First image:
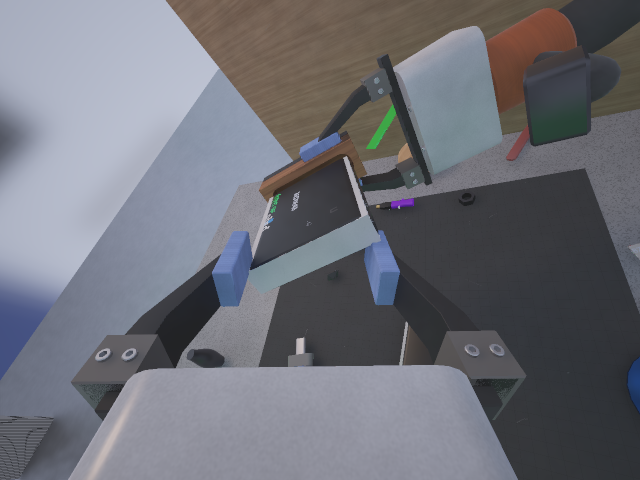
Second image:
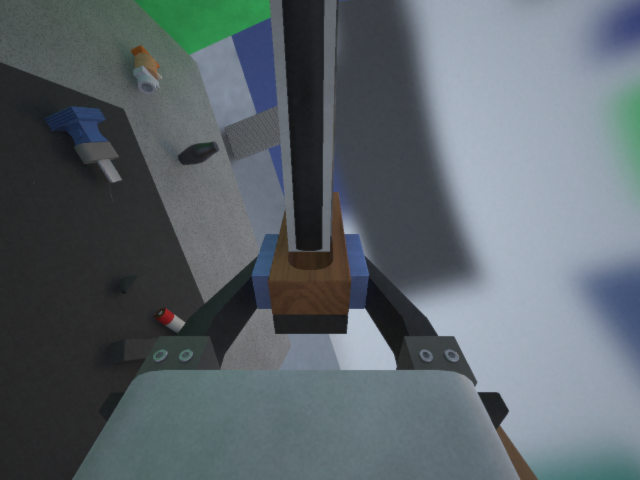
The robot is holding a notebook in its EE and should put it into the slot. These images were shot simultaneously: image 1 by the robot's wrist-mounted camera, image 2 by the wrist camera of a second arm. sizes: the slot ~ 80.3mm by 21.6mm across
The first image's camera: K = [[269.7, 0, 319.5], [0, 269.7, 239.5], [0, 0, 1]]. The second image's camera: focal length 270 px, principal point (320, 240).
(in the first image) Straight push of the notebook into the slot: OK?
Yes. It's lined up and straight, so push it straight in.

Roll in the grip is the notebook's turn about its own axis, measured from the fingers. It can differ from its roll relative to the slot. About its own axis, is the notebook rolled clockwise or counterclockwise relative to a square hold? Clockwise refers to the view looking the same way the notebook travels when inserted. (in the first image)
Counterclockwise
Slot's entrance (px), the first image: (312, 182)
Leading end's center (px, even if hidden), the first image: (312, 186)
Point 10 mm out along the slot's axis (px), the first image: (312, 186)
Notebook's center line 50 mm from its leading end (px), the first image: (311, 211)
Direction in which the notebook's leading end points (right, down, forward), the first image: [-0.01, -0.54, 0.84]
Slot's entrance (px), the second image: (312, 224)
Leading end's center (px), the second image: (311, 210)
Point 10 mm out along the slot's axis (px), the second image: (311, 208)
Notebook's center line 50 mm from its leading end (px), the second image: (309, 111)
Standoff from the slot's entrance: 8.8 mm
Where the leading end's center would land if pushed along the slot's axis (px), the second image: (311, 224)
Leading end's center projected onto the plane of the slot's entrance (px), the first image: (312, 182)
